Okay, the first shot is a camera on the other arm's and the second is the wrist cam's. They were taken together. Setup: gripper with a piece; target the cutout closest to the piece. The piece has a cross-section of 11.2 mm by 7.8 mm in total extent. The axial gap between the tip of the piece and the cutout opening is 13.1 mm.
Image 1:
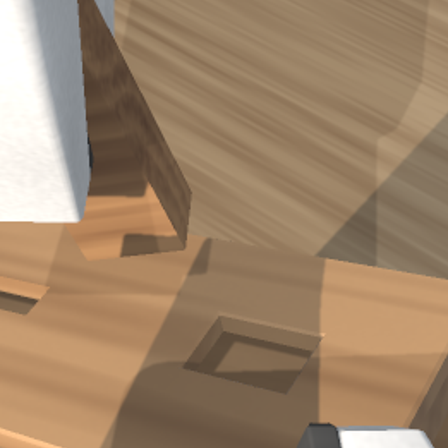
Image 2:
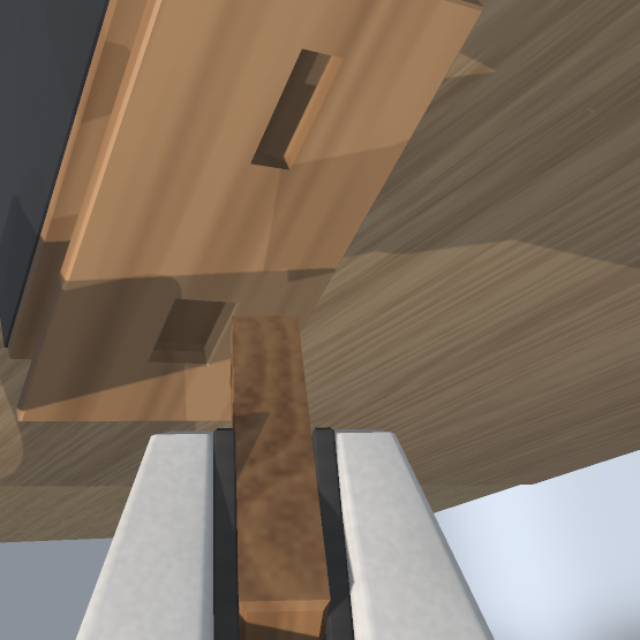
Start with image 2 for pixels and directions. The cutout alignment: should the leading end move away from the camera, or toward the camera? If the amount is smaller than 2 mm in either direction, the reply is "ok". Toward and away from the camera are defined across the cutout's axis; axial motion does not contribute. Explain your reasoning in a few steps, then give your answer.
Image 2: leading end at [262, 346], cutout at [192, 334]
Image 1: leading end at [141, 230], cutout at [250, 350]
Let g be the gap along the axis, d the offset away from image 2's camera, and s the offset to the right in image 2
s ≈ 8.0 mm
In image 2 it looks 4.2 mm out along the axis: 0.76 g + 0.65 d - 0.03 s = 4.2
In image 1 it looks -8.4 mm across the axis (right is positive): 1.0 d + 0.02 s = -8.4
Solving: g = 13.2 mm, d = -8.6 mm
Answer: Away

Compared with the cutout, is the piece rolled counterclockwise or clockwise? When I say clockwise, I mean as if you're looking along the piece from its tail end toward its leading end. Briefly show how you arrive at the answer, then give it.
Across its leading end, its midline runs from [236, 346] to [289, 346]
Matched to the cutout, that would run from [237, 340] to [287, 352]
So it's rolled about 20° counterclockwise
Answer: Counterclockwise

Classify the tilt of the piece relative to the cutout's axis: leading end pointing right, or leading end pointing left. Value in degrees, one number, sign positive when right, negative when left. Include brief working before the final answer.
Leading end at [262, 346]
30 mm back along its center line: [277, 567]
If it were straight, that would be at [354, 569]
The difference has a component of 72.1 px left
At about 10.36 px/mm, that's 72.1 / 10.36 = 7.0 mm
Its tail end leans asin(7.0 / 30) = 13° that way, so its leading end points right
Answer: 13

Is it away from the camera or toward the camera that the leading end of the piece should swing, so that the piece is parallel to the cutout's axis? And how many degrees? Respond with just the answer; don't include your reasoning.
Toward, 8 deg

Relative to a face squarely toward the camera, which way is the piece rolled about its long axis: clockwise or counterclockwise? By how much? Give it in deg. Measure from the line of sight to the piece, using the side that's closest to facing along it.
Clockwise, 5 deg
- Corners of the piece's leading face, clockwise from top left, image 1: [103, 212], [187, 201], [182, 249], [95, 259]
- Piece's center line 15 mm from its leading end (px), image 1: [91, 142]
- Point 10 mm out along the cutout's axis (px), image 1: [233, 280]
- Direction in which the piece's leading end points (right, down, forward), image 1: [0.41, 0.61, 0.68]
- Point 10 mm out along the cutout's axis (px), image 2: [211, 389]
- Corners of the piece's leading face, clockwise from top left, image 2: [236, 316], [291, 316], [286, 374], [235, 374]
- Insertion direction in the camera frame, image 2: [-0.30, -0.67, 0.68]
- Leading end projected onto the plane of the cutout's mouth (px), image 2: [232, 274]
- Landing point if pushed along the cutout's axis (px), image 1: [166, 319]

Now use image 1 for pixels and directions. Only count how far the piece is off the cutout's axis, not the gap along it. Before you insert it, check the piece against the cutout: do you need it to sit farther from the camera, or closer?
Closer

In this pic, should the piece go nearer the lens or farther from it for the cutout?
Nearer
